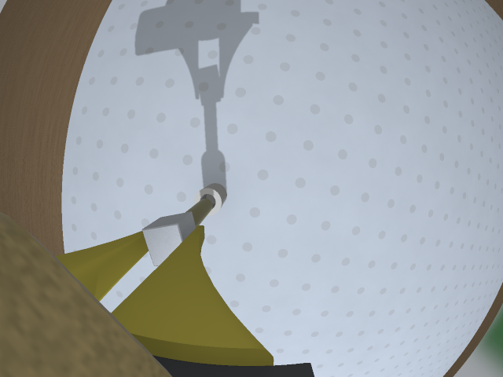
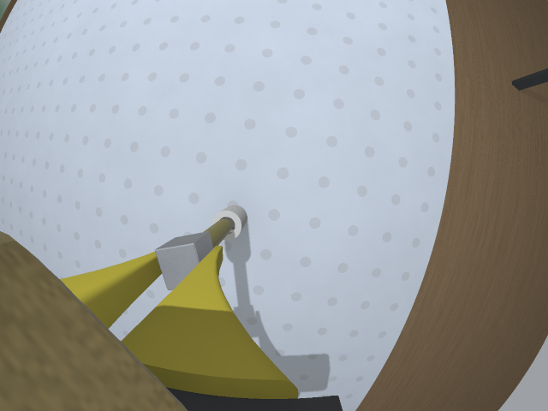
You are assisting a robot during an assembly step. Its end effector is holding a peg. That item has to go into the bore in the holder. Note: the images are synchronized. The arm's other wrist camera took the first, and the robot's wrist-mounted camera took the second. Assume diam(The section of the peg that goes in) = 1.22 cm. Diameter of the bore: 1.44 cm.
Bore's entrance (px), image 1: (207, 202)
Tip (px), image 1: (205, 205)
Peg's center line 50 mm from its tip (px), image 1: (188, 222)
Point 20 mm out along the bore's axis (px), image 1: (202, 206)
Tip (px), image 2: (223, 226)
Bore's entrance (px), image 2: (226, 225)
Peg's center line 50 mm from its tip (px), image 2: (205, 243)
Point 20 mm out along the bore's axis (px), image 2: (221, 230)
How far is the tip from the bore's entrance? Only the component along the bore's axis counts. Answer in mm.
Can't tell exactly at this size: about 6 to 26 mm. A closer look would settle it.
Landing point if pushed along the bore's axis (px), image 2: (226, 224)
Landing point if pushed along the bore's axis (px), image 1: (207, 203)
